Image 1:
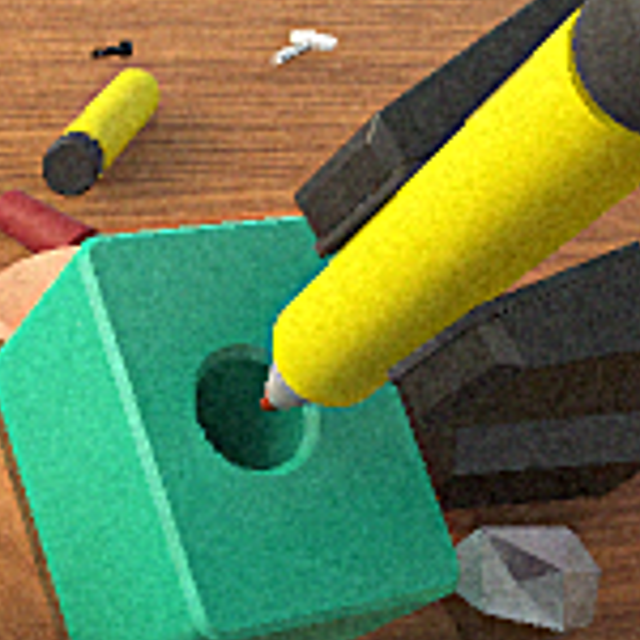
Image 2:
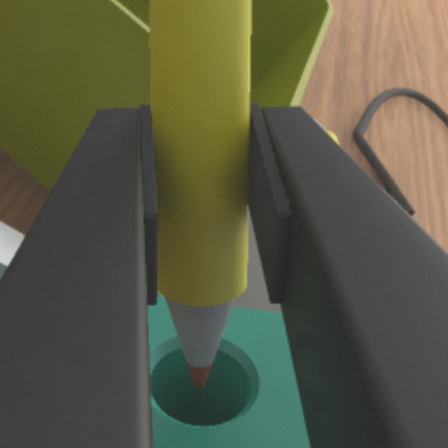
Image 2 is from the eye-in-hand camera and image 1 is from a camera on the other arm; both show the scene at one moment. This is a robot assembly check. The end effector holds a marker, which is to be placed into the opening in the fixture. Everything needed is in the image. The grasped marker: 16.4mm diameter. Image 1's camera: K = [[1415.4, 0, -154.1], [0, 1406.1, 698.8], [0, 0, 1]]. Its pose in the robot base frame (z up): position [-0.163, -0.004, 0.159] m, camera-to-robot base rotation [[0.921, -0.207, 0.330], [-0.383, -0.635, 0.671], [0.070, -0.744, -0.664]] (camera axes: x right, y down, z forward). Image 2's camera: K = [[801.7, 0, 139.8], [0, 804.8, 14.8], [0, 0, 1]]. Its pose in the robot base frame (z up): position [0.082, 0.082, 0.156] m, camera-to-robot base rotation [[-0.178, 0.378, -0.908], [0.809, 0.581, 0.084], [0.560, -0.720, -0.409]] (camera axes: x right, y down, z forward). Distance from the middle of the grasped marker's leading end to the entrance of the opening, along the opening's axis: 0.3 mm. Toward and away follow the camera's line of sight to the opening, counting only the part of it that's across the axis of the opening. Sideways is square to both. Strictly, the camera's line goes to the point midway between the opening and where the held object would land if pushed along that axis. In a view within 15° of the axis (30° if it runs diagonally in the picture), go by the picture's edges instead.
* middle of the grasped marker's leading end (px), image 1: (267, 405)
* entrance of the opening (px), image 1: (256, 408)
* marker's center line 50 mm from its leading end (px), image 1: (446, 245)
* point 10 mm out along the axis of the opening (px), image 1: (293, 378)
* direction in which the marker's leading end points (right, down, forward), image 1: [-0.12, 0.17, 0.98]
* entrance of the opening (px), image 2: (200, 377)
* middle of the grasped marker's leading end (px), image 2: (199, 384)
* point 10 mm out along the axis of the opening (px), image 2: (201, 334)
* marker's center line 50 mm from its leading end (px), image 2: (199, 118)
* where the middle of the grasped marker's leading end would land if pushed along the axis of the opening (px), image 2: (199, 385)
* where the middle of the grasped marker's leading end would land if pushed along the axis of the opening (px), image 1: (266, 406)
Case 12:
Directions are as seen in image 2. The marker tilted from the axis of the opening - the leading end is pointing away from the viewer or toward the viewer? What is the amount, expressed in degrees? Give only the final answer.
toward, 10°
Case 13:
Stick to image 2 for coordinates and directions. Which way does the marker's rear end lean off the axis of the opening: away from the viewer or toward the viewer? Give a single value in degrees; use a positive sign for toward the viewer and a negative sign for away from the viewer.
-10
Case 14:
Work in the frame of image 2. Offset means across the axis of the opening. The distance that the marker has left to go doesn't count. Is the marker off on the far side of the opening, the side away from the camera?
No
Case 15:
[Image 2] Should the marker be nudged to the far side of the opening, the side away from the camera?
Yes
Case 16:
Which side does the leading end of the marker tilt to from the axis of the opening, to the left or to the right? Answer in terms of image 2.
right
